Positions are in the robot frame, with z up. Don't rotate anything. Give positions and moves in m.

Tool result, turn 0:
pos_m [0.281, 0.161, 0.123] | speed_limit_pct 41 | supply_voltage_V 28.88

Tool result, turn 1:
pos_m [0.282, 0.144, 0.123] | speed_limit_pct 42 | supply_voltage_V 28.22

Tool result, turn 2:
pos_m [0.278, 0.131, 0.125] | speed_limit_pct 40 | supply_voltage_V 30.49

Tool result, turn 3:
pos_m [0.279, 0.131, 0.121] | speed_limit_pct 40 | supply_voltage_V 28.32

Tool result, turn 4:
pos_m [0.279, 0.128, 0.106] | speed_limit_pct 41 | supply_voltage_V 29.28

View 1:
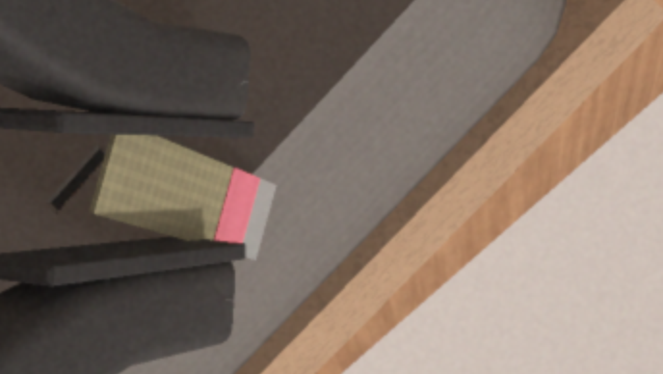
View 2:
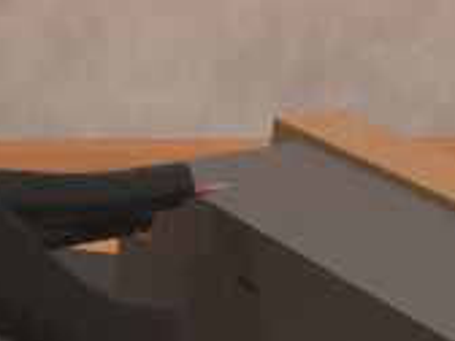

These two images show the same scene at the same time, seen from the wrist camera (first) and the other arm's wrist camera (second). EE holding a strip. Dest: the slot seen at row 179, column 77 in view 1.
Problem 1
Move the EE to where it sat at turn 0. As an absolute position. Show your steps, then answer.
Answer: Now at [0.279, 0.128, 0.106]
Move by [0.002, 0.033, 0.017]
x: 0.279 + 0.002 = 0.281
y: 0.128 + 0.033 = 0.161
z: 0.106 + 0.017 = 0.123
Final answer: [0.281, 0.161, 0.123]

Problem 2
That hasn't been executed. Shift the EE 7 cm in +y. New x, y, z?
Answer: [0.279, 0.198, 0.106]
